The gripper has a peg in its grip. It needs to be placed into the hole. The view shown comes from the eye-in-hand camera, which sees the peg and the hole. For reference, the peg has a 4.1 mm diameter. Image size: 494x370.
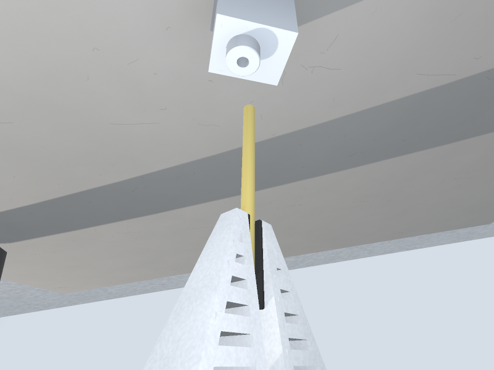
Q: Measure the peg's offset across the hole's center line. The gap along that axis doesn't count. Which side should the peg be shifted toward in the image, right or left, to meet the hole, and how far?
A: Left, 2.8 mm
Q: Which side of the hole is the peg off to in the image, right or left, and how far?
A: Right, 2.8 mm
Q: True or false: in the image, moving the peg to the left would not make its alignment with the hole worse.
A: True
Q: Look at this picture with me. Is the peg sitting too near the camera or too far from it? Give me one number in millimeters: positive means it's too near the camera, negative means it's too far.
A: +2.3 mm
